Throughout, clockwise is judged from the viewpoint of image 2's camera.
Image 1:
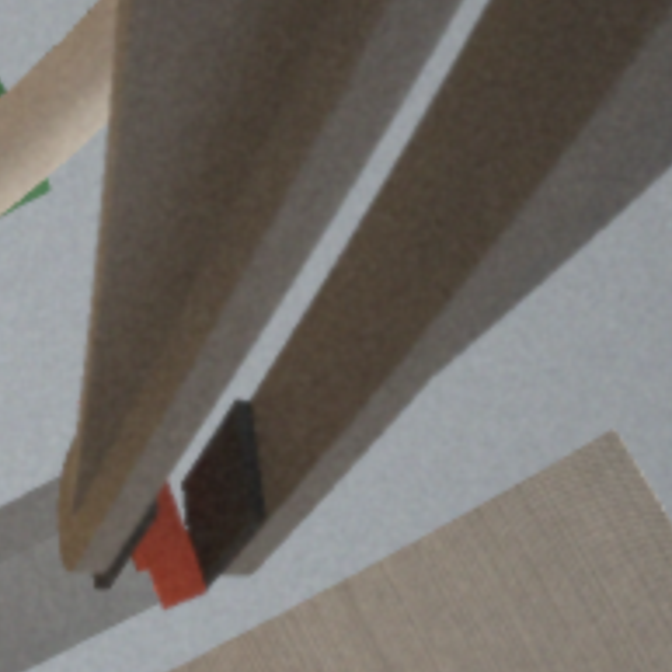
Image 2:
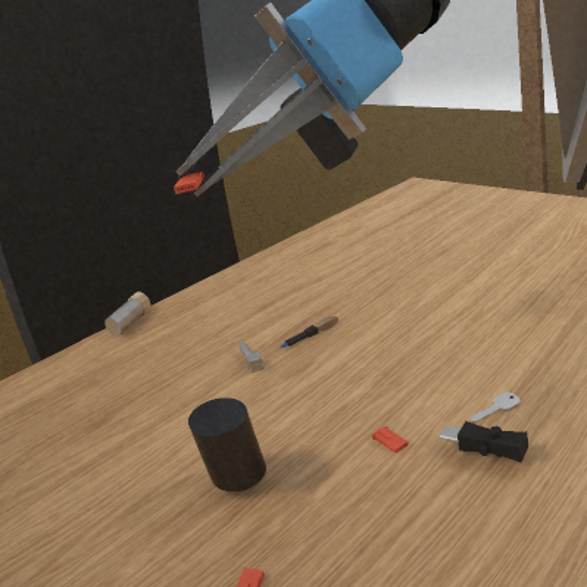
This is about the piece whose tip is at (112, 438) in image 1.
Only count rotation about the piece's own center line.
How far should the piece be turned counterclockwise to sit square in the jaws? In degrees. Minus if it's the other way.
27

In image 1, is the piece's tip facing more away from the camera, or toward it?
away
